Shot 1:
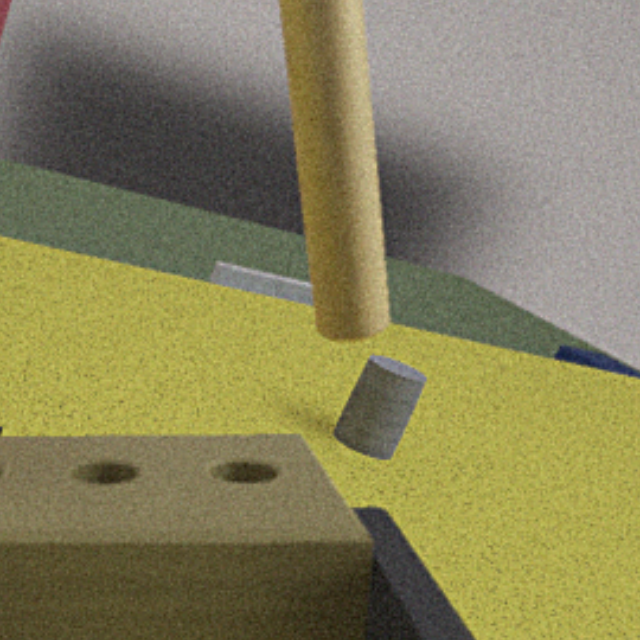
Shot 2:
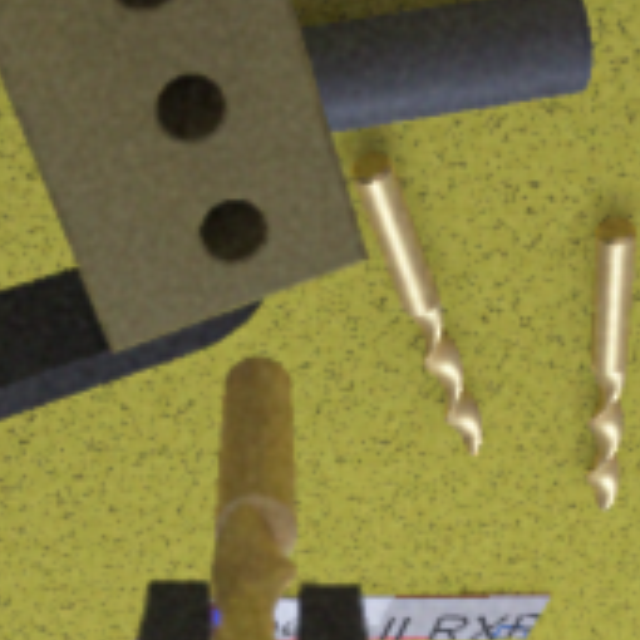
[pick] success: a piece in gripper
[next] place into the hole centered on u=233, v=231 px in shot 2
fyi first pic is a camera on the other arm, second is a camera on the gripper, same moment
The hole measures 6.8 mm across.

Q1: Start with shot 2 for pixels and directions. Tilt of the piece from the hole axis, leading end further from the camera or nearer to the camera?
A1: further
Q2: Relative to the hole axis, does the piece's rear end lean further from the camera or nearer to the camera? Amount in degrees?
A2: 11 degrees nearer
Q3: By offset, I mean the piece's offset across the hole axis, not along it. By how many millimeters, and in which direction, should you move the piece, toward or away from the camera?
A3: 9.0 mm toward the camera
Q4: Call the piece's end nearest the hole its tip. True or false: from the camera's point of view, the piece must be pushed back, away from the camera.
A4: False
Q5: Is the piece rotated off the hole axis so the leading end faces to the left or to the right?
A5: right
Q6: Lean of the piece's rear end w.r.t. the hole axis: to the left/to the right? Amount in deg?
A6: 7 degrees left
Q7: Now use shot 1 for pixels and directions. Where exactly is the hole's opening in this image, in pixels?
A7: (242, 470)
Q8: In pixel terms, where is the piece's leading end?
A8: (353, 331)
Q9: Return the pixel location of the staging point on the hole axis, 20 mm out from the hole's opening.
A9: (251, 269)
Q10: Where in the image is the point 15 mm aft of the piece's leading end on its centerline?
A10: (337, 171)
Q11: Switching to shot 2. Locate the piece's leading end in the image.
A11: (257, 385)
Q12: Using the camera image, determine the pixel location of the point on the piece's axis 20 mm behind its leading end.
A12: (256, 469)
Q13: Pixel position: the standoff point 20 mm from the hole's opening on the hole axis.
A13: (270, 321)
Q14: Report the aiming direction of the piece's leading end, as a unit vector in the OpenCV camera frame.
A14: [0.03, -0.39, 0.92]
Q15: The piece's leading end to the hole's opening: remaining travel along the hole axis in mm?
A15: 14.6 mm
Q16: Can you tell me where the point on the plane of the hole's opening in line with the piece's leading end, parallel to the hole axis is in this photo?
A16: (232, 317)
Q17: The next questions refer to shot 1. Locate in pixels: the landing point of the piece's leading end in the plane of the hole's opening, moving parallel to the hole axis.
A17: (342, 480)
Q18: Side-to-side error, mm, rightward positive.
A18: 9.5 mm
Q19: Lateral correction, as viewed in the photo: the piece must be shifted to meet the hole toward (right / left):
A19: Left
